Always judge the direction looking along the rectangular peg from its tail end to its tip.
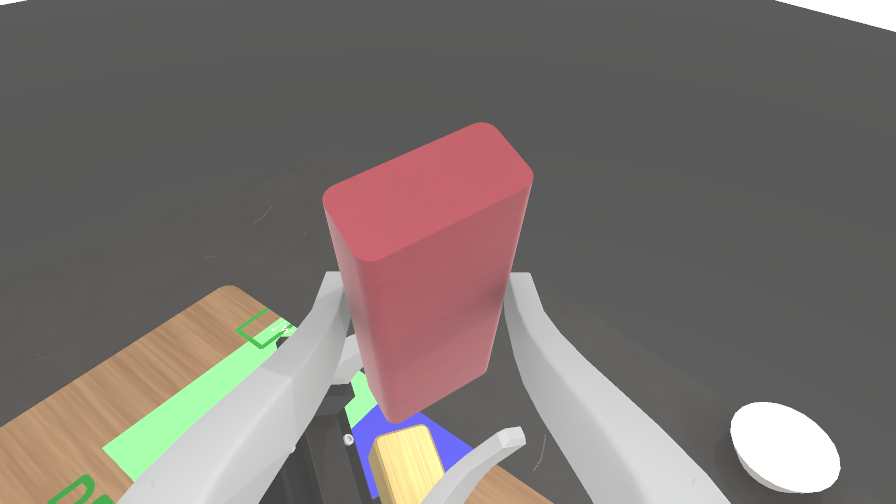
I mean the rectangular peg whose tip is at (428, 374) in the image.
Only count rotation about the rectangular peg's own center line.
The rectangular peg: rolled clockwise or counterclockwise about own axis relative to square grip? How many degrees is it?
Counterclockwise, 31°

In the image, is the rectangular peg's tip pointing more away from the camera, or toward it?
Away
